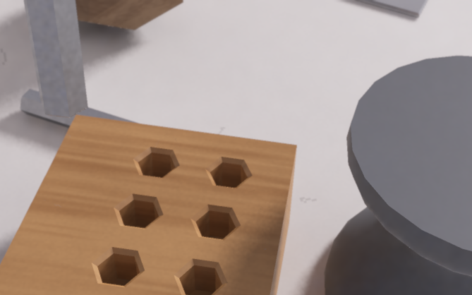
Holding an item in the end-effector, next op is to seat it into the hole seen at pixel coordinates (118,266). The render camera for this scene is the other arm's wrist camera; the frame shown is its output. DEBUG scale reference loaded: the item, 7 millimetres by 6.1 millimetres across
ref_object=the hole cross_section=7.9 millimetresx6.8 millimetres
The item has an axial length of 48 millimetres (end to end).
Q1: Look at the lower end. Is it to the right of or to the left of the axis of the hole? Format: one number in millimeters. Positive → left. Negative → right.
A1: 3.5
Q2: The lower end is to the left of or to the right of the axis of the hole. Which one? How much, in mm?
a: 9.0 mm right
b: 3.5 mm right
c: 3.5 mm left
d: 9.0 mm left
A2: c
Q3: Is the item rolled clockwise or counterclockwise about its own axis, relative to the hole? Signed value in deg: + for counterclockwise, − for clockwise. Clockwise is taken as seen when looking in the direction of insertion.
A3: 2
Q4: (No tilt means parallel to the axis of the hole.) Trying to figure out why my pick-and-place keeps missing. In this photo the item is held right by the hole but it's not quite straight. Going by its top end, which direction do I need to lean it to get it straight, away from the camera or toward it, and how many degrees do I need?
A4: Toward the camera, 6°
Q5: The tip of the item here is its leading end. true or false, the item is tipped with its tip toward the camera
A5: true
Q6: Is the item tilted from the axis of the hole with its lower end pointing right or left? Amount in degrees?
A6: left, 3°
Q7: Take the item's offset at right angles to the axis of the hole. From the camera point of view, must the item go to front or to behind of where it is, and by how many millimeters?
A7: To front, 3.8 mm
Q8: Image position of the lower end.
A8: (64, 106)
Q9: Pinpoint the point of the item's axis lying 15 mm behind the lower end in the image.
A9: (50, 11)
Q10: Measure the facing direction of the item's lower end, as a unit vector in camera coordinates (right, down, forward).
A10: [-0.08, 0.75, 0.66]
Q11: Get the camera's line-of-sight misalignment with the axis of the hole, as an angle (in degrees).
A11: 39°
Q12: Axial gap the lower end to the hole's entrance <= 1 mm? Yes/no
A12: no
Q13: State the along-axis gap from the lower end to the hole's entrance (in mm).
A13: 34.6 mm
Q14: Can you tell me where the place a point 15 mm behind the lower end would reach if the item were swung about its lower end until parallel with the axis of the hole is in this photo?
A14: (46, 18)
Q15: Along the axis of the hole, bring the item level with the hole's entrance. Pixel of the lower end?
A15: (95, 254)
